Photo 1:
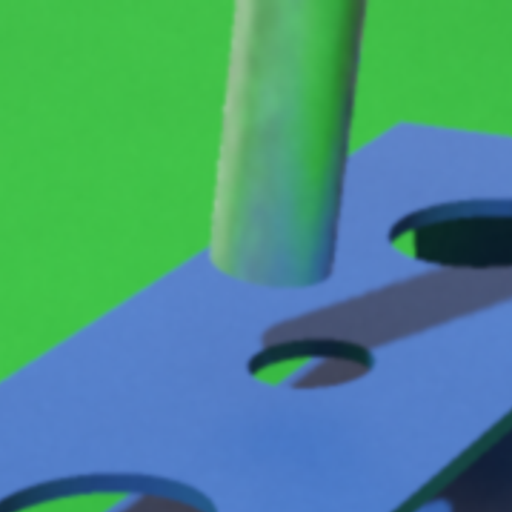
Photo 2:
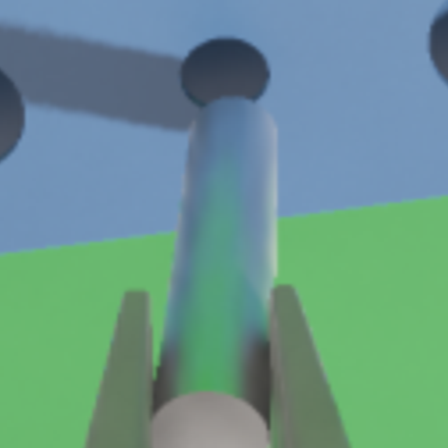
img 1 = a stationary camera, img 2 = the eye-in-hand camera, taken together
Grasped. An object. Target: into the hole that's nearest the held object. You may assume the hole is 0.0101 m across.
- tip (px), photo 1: (271, 262)
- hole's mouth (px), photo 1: (311, 363)
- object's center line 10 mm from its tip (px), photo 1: (285, 141)
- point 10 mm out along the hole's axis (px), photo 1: (304, 243)
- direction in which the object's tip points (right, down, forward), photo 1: [-0.15, 0.85, 0.50]
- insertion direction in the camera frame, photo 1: [0.02, 0.88, 0.48]
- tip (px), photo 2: (233, 137)
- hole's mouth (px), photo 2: (224, 75)
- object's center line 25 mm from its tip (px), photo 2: (224, 249)
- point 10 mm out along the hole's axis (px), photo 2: (227, 125)
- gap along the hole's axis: 8.1 mm
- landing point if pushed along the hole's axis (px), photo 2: (231, 96)
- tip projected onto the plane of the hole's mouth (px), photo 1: (277, 359)
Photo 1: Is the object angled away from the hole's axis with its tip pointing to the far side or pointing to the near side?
far side
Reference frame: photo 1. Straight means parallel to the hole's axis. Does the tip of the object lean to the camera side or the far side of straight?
It leans to the far side, by 3°.
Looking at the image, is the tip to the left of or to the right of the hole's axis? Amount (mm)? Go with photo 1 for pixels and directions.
2.6 mm left
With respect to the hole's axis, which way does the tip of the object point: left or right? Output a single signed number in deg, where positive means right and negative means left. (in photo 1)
-10
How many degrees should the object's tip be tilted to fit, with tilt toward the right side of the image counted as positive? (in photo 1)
10°
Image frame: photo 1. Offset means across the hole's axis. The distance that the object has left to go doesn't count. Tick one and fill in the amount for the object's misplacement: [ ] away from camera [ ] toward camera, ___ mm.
Away from camera, 1.2 mm
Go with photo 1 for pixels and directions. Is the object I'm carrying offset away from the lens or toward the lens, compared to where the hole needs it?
It's offset away from the lens.
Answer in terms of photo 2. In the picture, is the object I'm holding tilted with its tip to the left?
No
